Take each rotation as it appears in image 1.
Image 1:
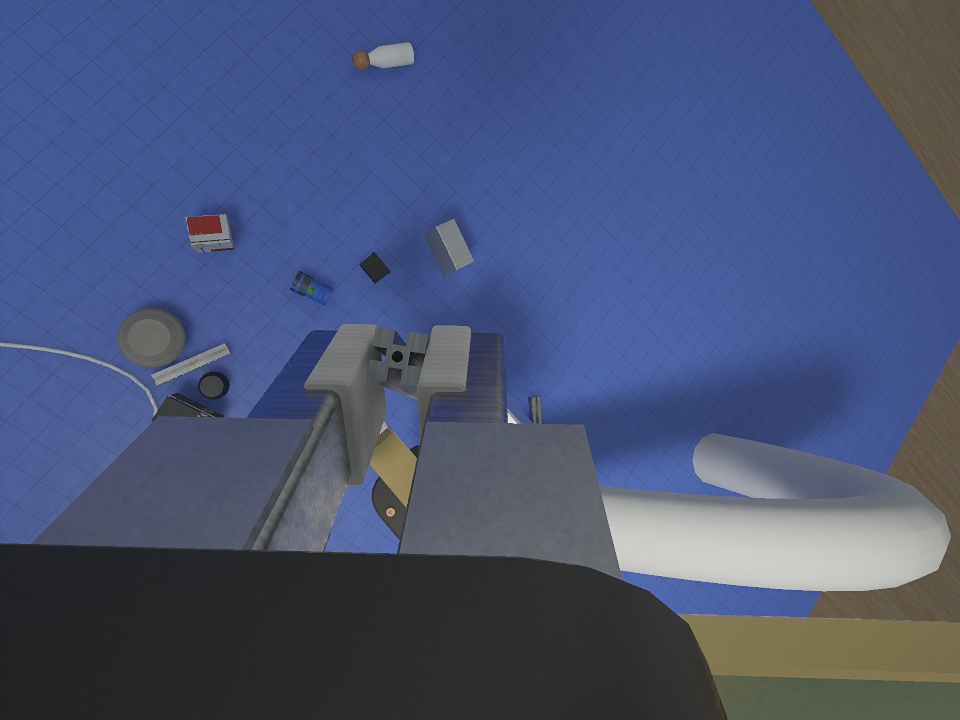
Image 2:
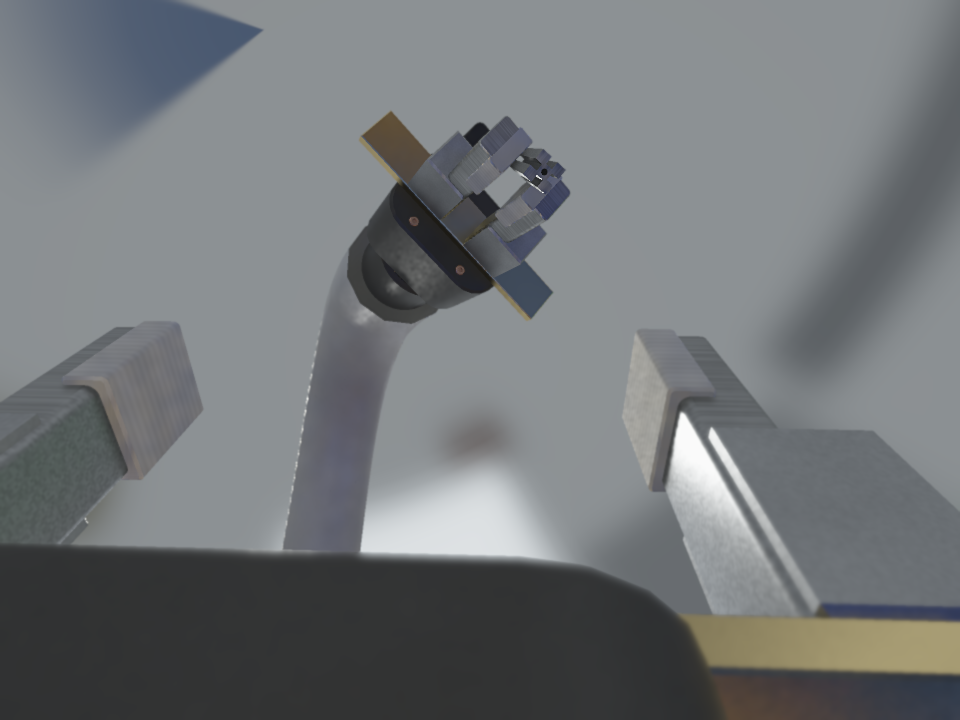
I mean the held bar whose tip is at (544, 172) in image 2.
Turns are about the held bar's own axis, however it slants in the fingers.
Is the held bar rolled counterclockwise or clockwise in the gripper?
Clockwise
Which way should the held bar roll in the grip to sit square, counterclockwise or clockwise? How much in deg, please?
Counterclockwise, 7°
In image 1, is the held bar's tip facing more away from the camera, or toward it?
Away
